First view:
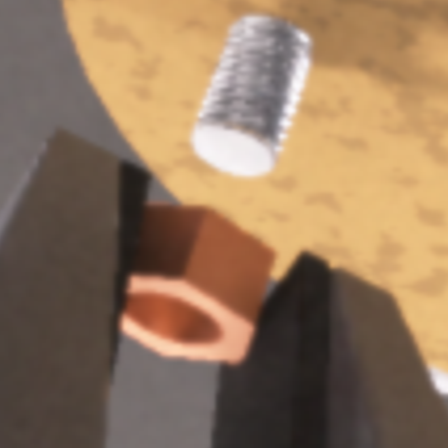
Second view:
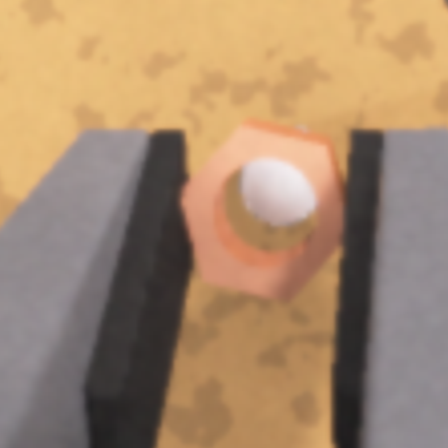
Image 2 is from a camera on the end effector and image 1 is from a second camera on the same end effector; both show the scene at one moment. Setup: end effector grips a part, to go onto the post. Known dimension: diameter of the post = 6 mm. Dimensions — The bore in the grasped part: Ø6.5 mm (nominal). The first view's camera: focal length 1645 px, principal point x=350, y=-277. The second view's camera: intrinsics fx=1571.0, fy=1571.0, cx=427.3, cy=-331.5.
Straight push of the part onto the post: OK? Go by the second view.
Yes. It's lined up and straight, so guide it straight on.
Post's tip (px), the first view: x=232, y=151
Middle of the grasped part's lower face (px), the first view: x=198, y=243
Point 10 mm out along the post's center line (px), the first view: x=183, y=291
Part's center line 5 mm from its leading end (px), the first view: x=172, y=317
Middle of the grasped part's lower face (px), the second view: x=273, y=200
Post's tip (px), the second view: x=281, y=183
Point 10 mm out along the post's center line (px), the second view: x=266, y=207
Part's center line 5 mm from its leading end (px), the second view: x=265, y=213
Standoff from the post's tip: 0.68 cm
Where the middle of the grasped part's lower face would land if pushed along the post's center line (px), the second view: x=282, y=184
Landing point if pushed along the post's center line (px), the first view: x=231, y=150
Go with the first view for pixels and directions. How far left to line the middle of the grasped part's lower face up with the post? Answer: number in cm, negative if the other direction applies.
-0.01
